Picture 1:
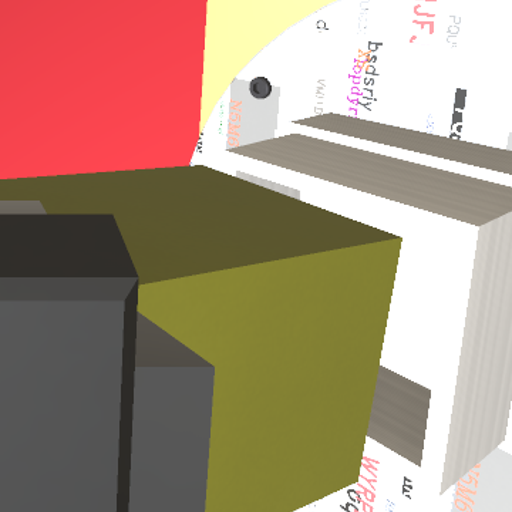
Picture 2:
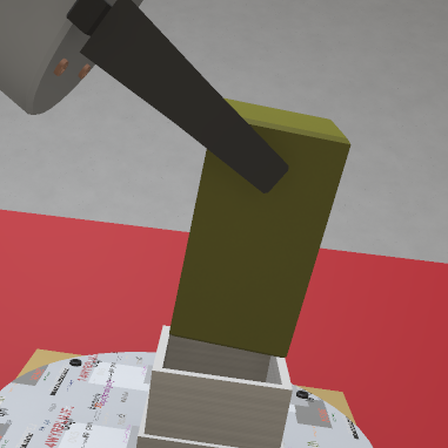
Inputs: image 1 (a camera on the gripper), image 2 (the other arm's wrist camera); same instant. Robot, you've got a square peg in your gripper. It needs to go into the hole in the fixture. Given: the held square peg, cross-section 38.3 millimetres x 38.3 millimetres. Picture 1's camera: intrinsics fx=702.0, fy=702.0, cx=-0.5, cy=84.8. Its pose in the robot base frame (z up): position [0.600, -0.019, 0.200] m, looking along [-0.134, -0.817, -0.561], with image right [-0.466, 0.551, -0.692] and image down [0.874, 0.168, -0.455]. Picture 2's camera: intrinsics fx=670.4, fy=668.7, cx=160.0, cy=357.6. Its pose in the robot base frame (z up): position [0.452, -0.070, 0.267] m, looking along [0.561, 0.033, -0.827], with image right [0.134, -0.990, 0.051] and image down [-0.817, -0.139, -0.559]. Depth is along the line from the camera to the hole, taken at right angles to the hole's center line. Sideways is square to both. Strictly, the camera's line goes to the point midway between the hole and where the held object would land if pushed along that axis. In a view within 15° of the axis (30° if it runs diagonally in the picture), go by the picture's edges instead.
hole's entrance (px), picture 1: (319,304)
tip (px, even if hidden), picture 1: (276,304)
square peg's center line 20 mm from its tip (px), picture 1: (190,323)
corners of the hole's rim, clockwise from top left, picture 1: (235,169), (452,239), (420,467), (222,351)
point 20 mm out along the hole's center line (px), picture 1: (248,338)
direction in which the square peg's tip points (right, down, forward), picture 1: [0.86, 0.00, 0.50]
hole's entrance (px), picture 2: (221,354)
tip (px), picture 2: (227,323)
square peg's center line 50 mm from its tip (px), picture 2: (263,180)
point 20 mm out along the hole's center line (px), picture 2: (230,301)
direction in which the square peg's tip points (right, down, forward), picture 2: [-0.17, 0.87, 0.47]
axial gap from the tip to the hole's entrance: 13.2 mm
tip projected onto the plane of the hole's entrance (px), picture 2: (221,358)
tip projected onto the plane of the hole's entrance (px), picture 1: (321,283)

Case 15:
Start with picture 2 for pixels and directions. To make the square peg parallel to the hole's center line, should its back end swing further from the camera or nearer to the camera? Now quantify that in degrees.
further, 6°

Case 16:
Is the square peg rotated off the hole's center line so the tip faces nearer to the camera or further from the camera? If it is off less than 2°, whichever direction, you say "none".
further

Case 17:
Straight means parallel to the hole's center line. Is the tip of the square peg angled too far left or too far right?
Too far left

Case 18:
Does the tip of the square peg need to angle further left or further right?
Further right

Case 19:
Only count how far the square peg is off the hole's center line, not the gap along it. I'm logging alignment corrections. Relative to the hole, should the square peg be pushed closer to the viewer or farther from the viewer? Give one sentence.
It should be pushed farther from the viewer.
